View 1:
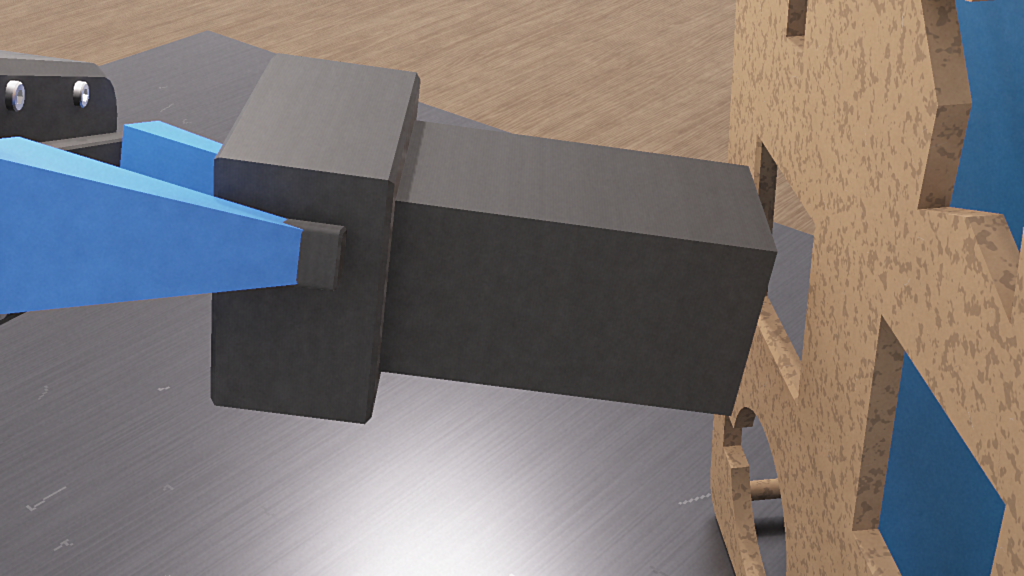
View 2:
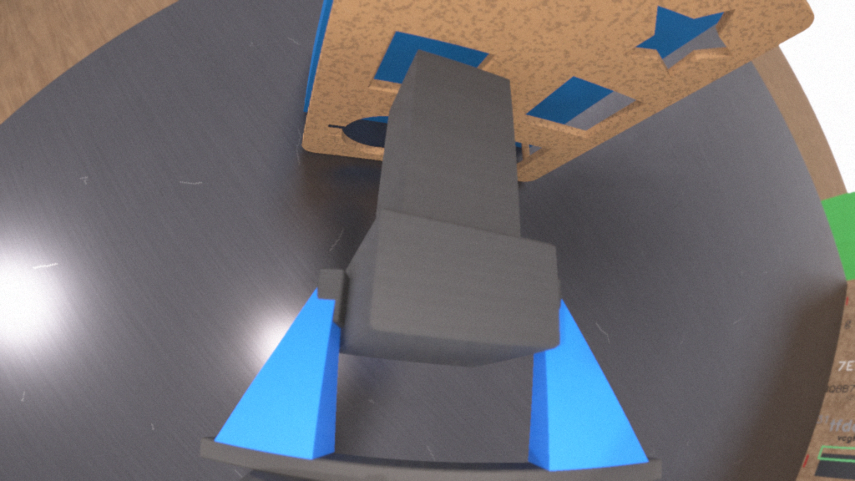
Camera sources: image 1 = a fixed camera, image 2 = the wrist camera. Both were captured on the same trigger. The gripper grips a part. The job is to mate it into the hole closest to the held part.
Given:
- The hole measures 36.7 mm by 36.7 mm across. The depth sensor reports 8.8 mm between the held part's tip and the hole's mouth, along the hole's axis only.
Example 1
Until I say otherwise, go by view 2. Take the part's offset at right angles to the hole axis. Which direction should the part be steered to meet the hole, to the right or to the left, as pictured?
It should be steered to the left.
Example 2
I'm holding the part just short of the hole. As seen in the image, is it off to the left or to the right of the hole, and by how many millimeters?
To the right, 6.5 mm
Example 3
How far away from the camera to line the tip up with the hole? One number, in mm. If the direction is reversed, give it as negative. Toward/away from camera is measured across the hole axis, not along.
-2.5
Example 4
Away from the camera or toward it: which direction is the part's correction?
Toward the camera.
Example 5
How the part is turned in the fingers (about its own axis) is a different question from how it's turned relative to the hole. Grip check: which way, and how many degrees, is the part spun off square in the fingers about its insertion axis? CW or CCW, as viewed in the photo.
CW 21°
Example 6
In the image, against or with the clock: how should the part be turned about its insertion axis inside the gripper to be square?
against the clock
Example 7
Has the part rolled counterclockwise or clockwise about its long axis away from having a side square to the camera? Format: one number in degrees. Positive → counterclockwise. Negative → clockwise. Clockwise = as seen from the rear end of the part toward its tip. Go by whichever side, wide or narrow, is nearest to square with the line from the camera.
-21
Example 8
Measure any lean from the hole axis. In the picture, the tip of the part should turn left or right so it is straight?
left
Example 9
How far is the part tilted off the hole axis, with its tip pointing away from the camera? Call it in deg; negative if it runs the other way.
12
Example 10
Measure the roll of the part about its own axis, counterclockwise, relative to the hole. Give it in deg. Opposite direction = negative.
0
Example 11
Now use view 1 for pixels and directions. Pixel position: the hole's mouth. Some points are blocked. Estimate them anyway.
(776, 265)
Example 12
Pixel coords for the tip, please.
(740, 287)
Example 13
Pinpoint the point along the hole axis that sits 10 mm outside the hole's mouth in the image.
(725, 270)
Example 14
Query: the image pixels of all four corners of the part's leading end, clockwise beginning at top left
(748, 165), (777, 251), (731, 416), (709, 316)
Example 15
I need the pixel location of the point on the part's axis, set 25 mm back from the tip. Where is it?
(608, 270)
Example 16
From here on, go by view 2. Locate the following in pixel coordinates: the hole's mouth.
(429, 71)
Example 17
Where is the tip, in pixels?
(446, 94)
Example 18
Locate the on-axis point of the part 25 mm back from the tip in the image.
(444, 148)
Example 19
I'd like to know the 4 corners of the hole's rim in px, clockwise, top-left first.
(396, 32), (495, 56), (454, 103), (370, 87)
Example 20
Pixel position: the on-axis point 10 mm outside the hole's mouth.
(428, 94)
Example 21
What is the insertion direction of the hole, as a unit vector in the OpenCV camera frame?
[0.01, -0.98, 0.20]
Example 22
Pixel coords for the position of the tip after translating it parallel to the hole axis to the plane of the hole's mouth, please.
(446, 75)
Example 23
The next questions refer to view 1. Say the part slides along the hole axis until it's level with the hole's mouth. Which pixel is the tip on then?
(786, 283)
